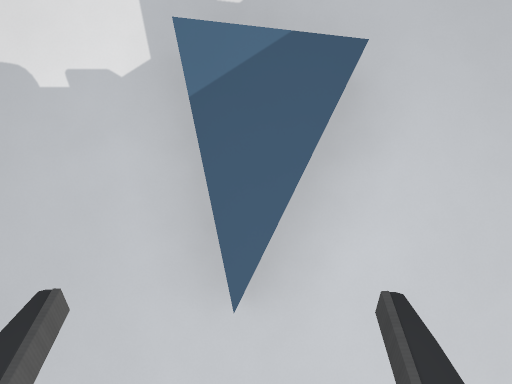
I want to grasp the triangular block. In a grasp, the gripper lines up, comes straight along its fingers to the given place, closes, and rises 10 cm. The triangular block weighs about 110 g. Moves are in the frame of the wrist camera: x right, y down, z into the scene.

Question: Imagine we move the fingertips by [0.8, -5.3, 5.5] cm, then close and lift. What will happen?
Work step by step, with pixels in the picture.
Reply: Open fingertips: [151, 132] and [353, 133]
Their height above the table: 1.7 cm
Way in: clear.
The fingers overlap it by 1.9 cm from their tips.
Width at the pads: 5.1 cm
Once gripped, the pads press on it about 20° from head-on.
Weight: about 110 g
Center of mass: [258, 128]
The pads can hold that.
Answer: It's held firmly, and lifts cleanly.

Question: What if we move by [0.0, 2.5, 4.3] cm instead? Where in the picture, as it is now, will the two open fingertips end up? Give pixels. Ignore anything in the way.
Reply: [121, 333] and [341, 335]

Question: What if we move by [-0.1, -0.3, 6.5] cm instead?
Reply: [136, 250] and [326, 251]
